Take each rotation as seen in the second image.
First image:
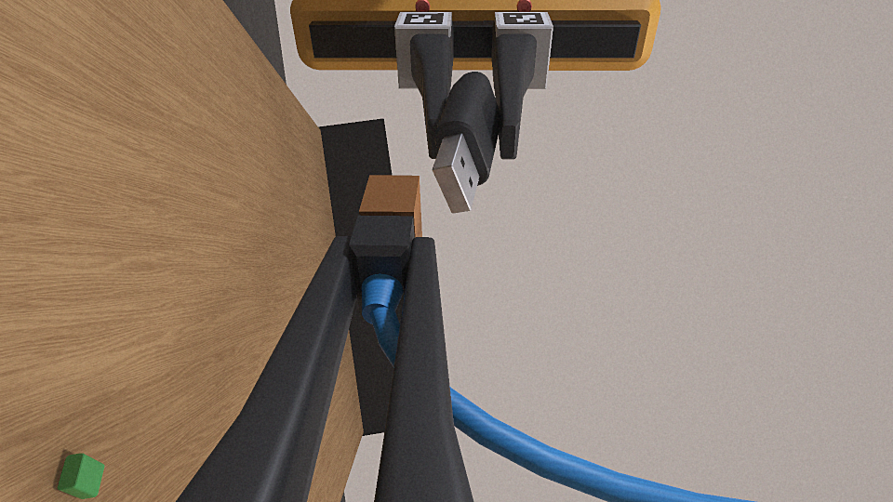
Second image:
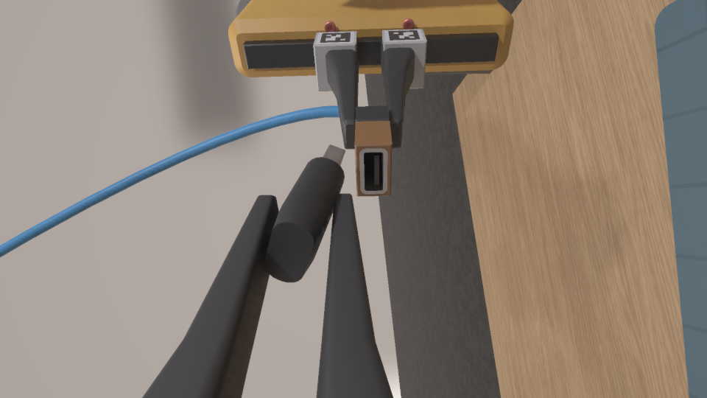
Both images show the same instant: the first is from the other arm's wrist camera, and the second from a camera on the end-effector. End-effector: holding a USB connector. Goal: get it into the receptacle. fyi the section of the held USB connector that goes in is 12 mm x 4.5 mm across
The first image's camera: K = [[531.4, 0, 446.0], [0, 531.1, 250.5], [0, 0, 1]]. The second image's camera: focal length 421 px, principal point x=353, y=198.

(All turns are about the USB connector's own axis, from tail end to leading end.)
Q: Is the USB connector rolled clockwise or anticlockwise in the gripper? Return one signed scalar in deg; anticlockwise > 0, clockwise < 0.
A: -20

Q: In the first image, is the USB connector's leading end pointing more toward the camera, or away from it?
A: toward
